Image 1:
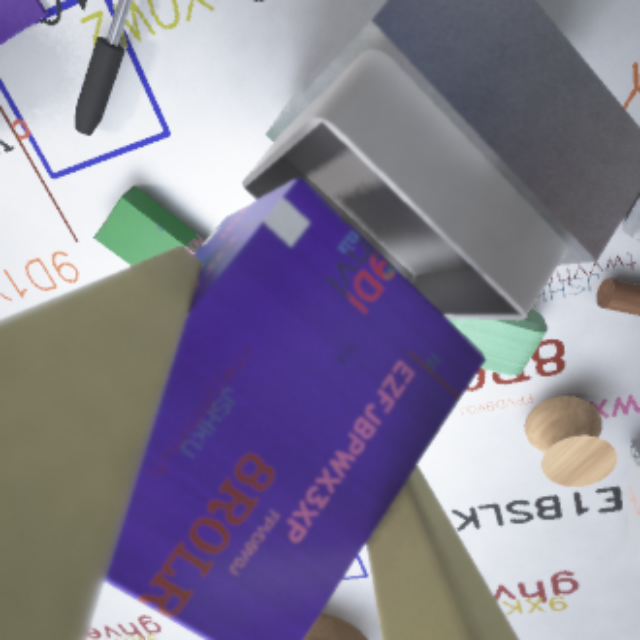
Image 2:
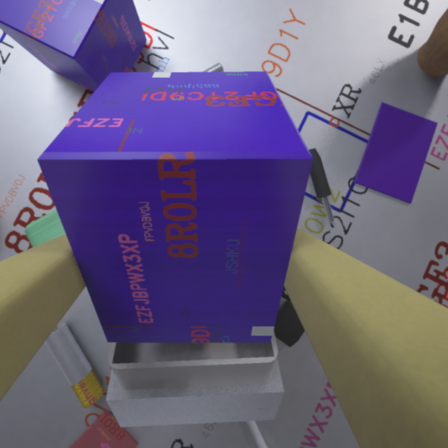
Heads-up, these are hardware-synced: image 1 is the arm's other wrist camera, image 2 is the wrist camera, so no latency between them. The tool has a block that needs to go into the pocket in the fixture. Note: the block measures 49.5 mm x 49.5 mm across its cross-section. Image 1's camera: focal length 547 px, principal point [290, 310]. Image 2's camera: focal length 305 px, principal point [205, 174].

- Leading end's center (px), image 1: [340, 275]
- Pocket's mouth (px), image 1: [362, 242]
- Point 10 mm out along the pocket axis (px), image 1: [337, 276]
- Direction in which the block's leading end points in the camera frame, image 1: [0.59, -0.78, 0.20]
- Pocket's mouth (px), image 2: [193, 288]
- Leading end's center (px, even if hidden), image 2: [192, 275]
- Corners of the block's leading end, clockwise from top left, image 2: [140, 229], [249, 229], [266, 341], [112, 340]
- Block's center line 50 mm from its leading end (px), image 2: [186, 163]
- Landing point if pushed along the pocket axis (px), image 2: [193, 290]
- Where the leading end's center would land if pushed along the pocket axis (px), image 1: [365, 241]

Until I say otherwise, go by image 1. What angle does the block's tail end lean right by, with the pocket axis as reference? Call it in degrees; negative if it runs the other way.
-0.6

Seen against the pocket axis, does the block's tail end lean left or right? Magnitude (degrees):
Left, 0.6 deg

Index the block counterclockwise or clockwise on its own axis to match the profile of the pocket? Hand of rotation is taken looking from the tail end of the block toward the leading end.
Counterclockwise

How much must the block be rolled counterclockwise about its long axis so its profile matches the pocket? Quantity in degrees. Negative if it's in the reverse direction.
+2.2

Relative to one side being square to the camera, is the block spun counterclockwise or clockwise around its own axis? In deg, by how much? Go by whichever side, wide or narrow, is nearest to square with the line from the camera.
Clockwise, 19.4 deg

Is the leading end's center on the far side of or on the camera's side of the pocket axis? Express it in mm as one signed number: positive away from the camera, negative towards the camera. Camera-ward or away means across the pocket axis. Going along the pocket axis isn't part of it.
-1.1

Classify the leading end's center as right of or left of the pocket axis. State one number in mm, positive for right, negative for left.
+0.4

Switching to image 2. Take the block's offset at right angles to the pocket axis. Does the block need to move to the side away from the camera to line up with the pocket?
Yes

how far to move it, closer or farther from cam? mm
farther, 1.2 mm
